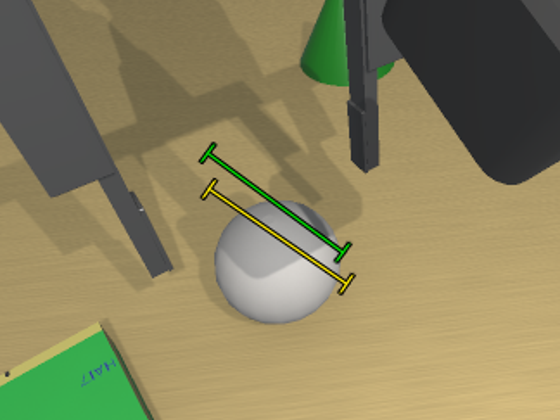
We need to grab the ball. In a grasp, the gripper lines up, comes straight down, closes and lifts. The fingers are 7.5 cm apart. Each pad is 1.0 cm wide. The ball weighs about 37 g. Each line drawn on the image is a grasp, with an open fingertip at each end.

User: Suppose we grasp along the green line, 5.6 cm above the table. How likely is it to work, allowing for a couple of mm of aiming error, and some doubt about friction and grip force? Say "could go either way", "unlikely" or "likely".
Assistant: unlikely
